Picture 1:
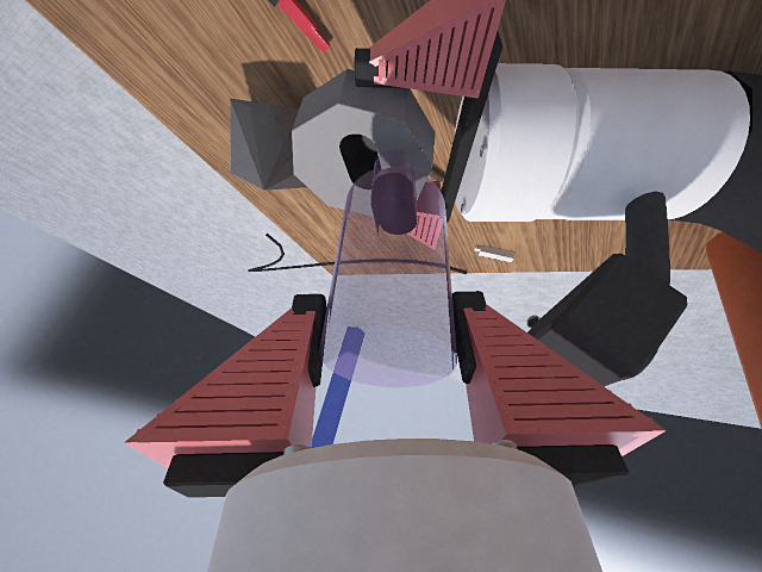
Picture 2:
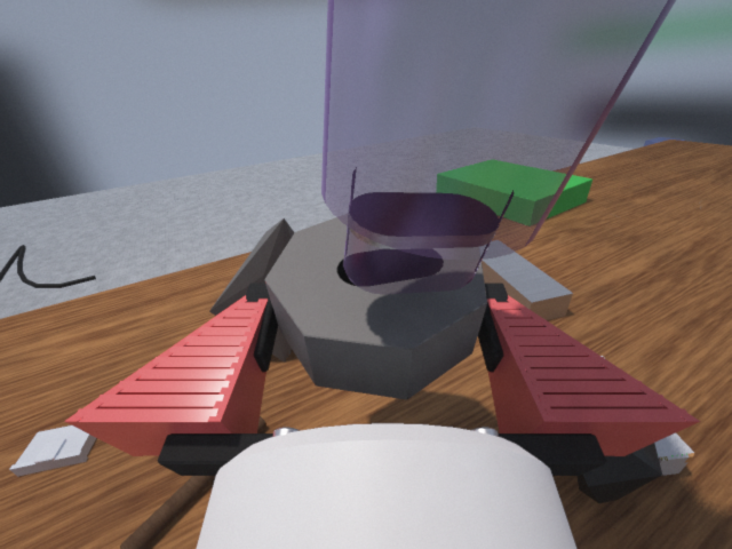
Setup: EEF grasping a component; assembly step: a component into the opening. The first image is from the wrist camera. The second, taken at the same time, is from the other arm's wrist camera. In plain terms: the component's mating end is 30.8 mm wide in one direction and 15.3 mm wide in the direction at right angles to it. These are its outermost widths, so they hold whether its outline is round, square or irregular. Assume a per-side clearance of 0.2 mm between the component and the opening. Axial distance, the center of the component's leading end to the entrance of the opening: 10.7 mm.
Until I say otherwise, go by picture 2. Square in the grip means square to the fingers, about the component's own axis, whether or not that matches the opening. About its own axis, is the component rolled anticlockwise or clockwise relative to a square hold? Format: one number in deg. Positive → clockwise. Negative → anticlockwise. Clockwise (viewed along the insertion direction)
-9
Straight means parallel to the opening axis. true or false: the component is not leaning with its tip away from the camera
false
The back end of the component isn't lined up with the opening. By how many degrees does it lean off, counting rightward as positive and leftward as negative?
+9°
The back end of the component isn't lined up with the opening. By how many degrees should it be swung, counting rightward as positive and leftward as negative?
-9°
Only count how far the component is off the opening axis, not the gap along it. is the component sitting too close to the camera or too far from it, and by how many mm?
too close to the camera, 15.5 mm
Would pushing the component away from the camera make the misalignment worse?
No
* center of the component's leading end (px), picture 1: (396, 181)
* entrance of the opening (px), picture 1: (362, 164)
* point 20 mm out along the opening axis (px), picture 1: (355, 199)
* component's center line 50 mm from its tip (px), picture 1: (391, 278)
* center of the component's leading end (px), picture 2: (409, 269)
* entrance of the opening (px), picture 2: (390, 264)
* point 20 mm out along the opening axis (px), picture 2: (392, 201)
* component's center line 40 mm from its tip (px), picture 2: (467, 70)
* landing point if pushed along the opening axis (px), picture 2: (406, 302)
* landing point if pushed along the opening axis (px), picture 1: (399, 162)
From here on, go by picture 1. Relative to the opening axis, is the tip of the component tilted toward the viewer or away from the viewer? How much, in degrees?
away, 9°
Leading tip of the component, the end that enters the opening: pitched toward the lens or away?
Away
